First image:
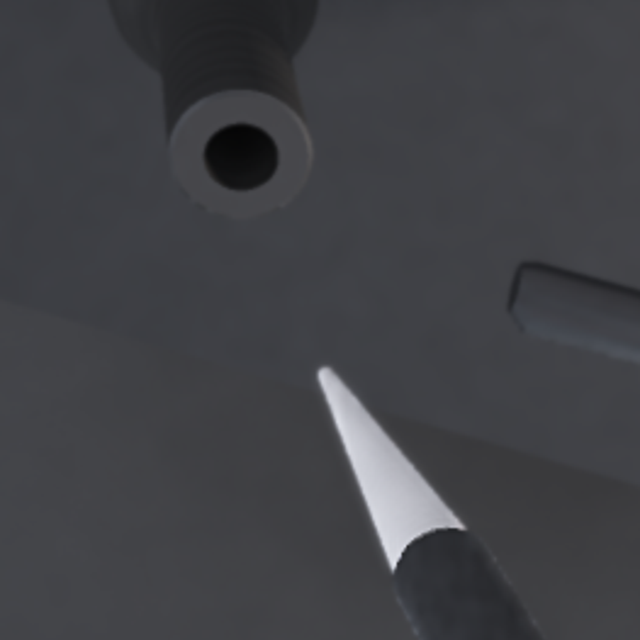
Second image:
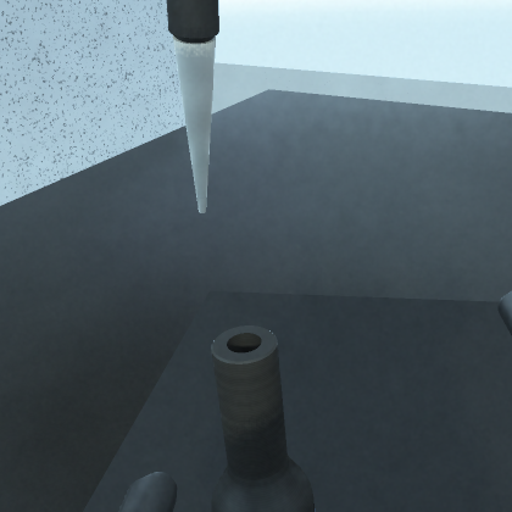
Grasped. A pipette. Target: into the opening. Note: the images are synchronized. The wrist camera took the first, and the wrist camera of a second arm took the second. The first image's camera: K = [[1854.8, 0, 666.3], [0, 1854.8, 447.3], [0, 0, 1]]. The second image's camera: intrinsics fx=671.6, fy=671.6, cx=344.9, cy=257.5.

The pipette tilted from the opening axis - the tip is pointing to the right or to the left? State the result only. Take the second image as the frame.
Left
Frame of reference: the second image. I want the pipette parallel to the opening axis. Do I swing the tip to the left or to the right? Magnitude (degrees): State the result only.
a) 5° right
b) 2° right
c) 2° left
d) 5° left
a
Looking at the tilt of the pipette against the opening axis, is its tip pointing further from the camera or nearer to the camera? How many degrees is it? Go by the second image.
9° further
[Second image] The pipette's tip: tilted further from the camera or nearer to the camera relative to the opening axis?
Further
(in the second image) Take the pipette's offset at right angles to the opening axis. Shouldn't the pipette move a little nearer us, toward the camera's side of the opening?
No
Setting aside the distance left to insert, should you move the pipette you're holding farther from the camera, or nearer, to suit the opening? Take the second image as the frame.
Farther
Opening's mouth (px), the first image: (241, 157)
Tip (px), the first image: (325, 373)
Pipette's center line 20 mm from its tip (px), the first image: (398, 498)
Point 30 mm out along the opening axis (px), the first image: (268, 321)
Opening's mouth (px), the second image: (244, 342)
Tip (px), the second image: (202, 211)
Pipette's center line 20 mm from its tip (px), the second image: (197, 98)
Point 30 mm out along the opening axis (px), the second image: (227, 201)
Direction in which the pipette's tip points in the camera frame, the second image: [-0.08, 0.81, 0.58]
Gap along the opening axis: 30.5 mm
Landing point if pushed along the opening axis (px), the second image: (222, 359)
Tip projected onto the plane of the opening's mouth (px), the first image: (291, 202)
